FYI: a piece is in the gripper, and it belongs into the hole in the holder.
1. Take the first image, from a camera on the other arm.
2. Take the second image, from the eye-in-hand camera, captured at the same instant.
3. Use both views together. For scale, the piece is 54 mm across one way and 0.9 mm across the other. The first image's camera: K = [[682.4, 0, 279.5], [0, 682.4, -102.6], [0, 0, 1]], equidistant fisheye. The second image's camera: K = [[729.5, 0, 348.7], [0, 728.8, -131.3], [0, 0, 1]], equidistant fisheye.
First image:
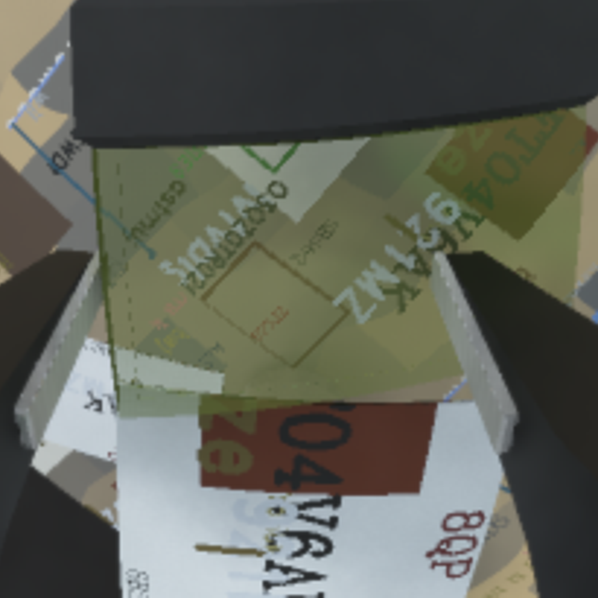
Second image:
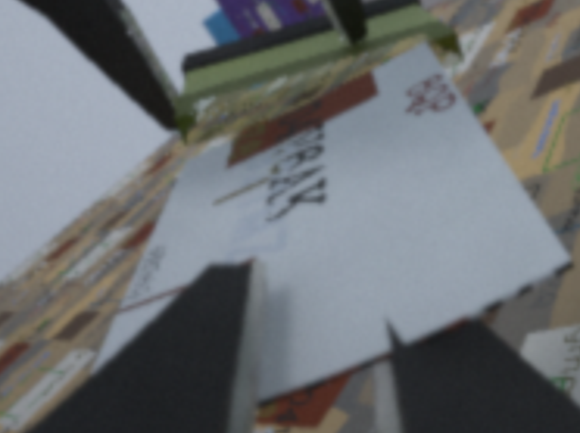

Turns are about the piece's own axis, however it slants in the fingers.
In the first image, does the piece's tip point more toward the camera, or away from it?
toward
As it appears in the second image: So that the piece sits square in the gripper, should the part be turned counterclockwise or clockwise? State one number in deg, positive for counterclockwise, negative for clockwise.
-27
